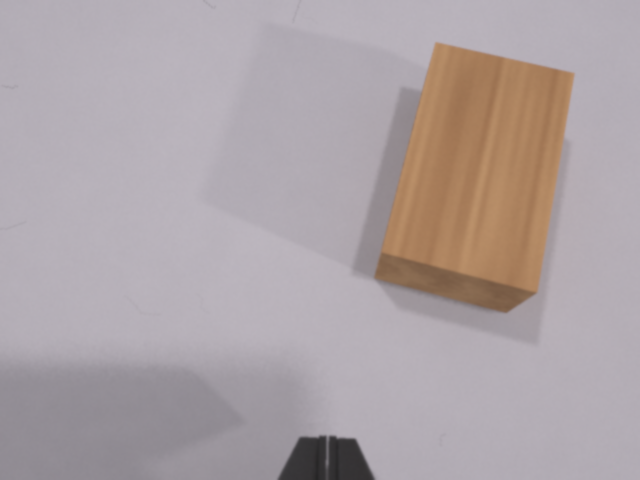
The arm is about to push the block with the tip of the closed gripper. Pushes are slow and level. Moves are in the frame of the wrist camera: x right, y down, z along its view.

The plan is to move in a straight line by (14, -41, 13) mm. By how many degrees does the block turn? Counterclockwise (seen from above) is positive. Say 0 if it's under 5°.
-8

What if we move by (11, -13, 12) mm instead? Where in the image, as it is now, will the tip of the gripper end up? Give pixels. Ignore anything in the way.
(382, 365)
